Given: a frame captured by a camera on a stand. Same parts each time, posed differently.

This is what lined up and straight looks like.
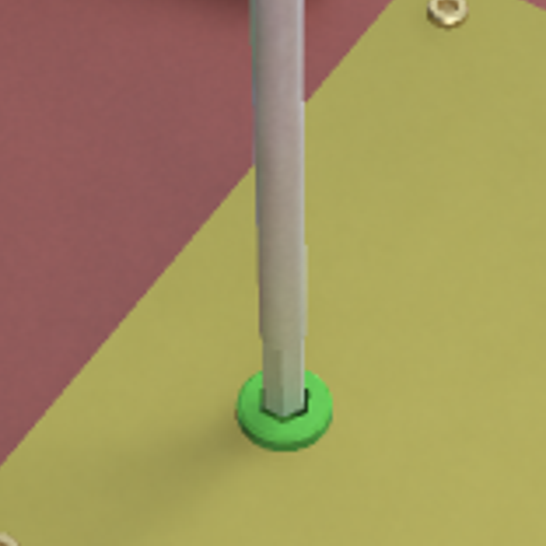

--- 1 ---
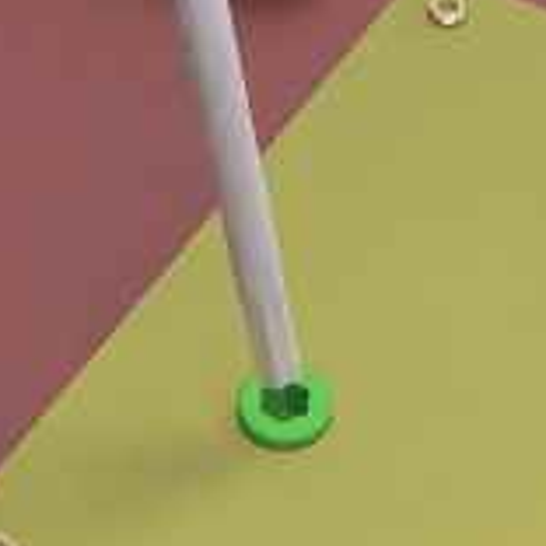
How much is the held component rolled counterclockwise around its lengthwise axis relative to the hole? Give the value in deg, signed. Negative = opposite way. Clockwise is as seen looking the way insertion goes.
4
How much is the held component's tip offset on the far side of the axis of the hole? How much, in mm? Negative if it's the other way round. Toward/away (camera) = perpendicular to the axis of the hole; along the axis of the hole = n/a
-2
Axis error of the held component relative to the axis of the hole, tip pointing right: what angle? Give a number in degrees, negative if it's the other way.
8
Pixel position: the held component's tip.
(279, 375)
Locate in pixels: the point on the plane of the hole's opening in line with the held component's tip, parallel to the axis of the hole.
(280, 419)
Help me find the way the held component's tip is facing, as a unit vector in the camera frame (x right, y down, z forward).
[0.12, 0.75, 0.65]

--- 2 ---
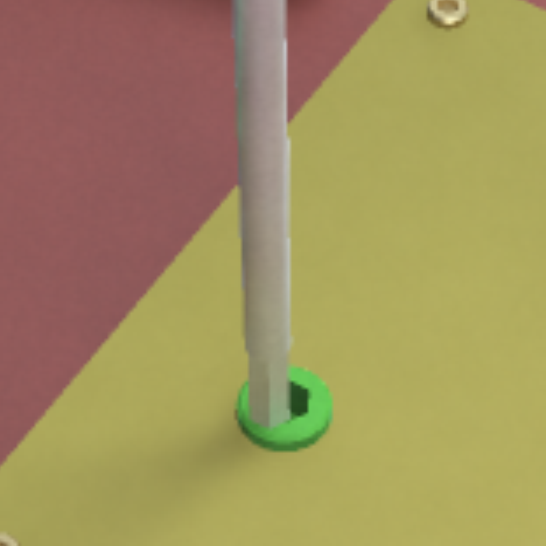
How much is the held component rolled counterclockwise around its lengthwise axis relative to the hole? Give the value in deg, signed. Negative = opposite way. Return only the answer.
4
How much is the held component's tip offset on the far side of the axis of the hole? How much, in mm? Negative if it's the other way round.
-1
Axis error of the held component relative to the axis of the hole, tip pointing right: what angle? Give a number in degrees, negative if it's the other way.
0
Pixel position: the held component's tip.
(269, 412)
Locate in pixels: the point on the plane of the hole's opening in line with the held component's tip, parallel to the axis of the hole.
(269, 413)
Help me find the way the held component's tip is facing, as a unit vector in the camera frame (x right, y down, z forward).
[-0.02, 0.63, 0.78]

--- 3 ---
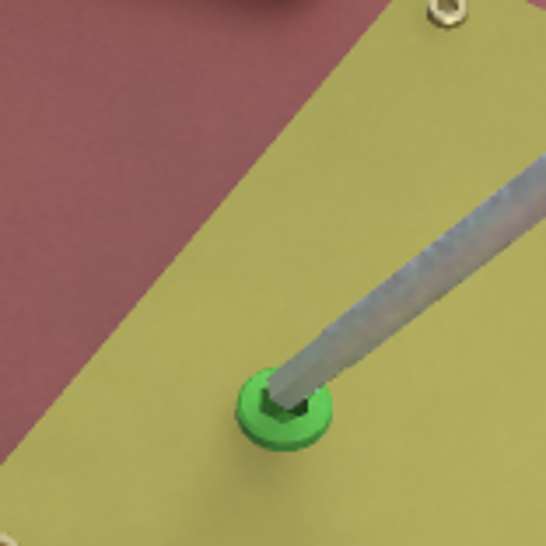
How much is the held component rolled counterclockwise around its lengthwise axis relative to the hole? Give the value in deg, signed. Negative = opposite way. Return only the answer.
16
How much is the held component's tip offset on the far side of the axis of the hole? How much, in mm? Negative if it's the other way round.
0
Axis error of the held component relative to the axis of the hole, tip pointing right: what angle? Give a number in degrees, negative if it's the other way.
-29
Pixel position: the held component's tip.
(284, 390)
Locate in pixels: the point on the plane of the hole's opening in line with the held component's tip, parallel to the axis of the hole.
(284, 401)
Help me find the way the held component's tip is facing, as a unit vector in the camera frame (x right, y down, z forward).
[-0.51, 0.40, 0.76]

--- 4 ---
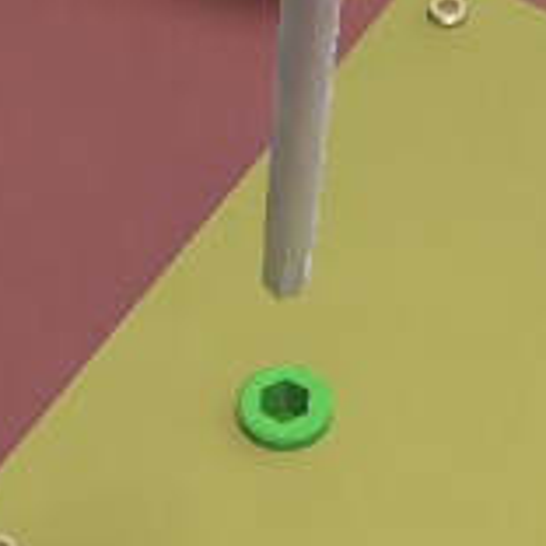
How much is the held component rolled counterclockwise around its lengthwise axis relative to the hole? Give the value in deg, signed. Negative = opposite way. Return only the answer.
-11
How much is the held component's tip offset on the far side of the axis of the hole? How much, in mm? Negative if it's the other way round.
-3
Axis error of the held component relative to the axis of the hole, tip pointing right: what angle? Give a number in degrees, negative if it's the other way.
-2
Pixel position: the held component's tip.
(285, 279)
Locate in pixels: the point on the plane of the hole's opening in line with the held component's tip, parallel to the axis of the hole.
(288, 431)
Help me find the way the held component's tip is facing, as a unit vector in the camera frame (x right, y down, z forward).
[-0.07, 0.34, 0.94]

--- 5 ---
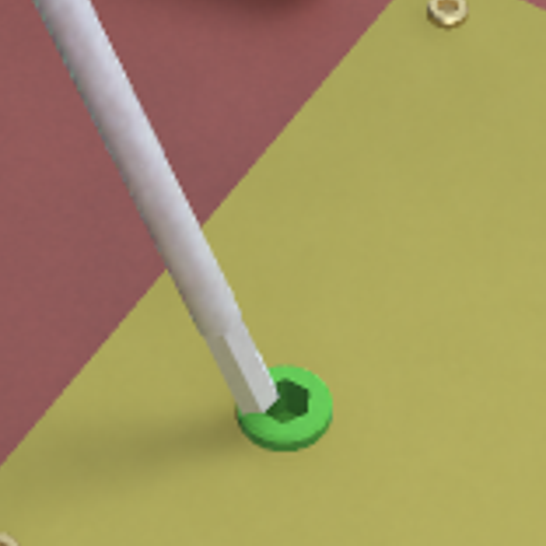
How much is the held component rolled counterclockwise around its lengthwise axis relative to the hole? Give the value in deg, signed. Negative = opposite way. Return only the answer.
17
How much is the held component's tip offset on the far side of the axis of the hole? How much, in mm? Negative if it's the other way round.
-1
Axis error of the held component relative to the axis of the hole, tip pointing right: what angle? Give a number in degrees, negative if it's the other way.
19
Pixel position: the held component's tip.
(258, 401)
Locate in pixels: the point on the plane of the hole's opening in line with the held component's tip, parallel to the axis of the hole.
(259, 410)
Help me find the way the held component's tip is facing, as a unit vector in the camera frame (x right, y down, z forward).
[0.31, 0.72, 0.62]

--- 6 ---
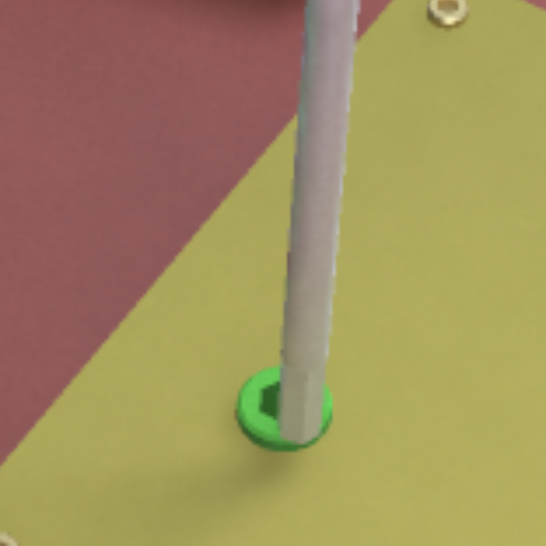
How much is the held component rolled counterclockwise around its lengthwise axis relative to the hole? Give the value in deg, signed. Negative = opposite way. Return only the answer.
11
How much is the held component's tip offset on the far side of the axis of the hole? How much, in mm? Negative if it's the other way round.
-4
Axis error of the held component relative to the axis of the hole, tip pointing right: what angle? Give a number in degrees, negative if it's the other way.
-3
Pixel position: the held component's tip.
(298, 429)
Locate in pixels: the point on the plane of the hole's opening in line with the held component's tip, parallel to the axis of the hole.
(298, 439)
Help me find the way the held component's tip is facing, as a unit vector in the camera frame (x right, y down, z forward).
[-0.08, 0.68, 0.73]

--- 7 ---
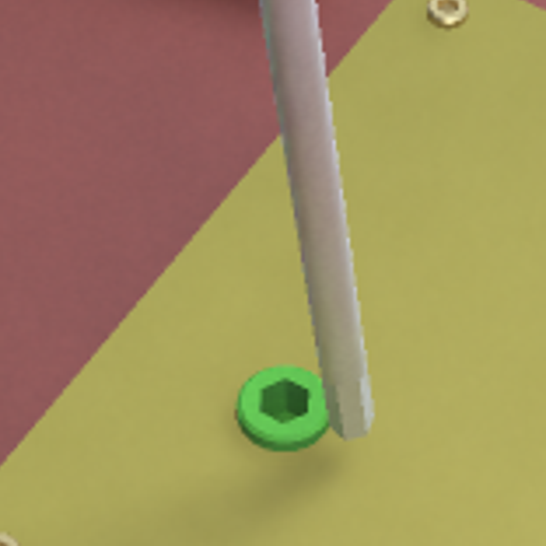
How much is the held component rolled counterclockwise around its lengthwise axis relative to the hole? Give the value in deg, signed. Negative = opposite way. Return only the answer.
-15
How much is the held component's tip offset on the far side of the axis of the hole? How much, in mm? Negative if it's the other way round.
-4
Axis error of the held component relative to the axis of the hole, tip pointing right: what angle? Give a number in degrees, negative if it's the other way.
4
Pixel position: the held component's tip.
(351, 422)
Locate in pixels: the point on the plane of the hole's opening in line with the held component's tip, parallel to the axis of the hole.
(351, 435)
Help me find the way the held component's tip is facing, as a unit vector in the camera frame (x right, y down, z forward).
[0.06, 0.52, 0.85]
